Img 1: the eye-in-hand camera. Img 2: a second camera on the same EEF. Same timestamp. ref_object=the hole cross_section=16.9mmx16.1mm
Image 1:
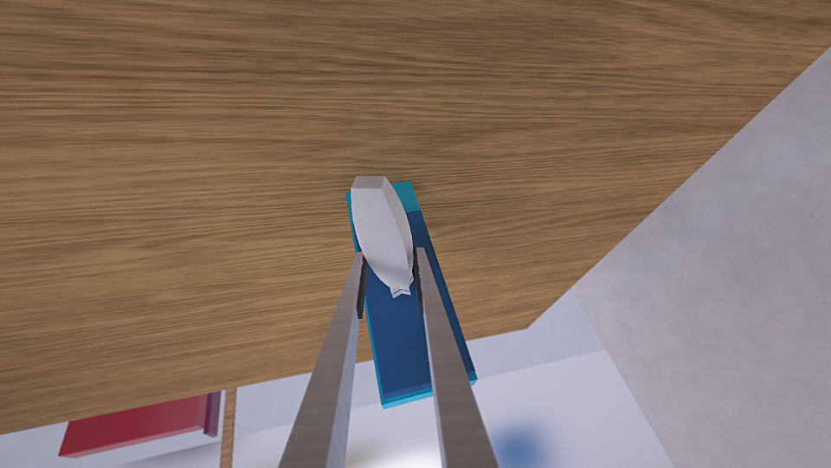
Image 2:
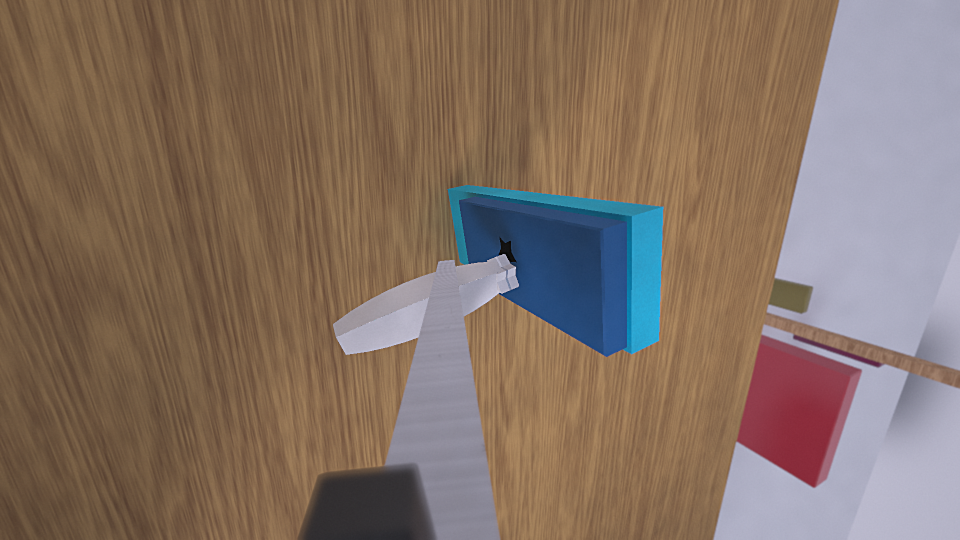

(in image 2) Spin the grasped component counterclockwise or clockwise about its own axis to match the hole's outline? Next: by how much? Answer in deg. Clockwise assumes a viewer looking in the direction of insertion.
counterclockwise, 23°

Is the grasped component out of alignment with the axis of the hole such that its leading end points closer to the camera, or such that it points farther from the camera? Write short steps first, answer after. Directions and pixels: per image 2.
If it were straight, the grasped component would be seen about 62° from end-on
It's seen about 70° from end-on
Its back end leans 70 - 62 = 8° farther from the camera, so its leading end points closer to the camera
=> closer

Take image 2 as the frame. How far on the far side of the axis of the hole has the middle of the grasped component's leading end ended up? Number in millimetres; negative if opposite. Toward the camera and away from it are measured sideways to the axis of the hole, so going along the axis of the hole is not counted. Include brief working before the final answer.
Image 2: leading end at (510, 271), hole at (506, 252)
Image 1: leading end at (400, 286), hole at (406, 274)
Let g be the gap along the axis, d the offset away from image 2's camera, and s the offset downward in image 2
s ≈ 8.7 mm
In image 2 it looks 0.6 mm out along the axis: 0.88 g + 0.47 d - 0.01 s = 0.6
In image 1 it looks -3.8 mm across the axis (right is positive): -0.54 d - 0.84 s = -3.8
Solving: g = 4.3 mm, d = -6.5 mm
=> -6.5
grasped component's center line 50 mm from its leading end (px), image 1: (383, 230)
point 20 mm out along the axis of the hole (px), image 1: (406, 256)
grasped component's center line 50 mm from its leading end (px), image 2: (407, 312)
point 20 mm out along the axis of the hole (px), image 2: (469, 264)
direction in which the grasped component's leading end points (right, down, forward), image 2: [0.90, -0.35, 0.26]
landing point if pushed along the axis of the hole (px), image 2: (518, 268)
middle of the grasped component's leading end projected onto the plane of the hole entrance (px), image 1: (401, 290)

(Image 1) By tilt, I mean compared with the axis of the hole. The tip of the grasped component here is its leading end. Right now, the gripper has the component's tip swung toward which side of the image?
Right

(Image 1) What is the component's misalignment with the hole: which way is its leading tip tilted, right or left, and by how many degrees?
Right, 7 degrees
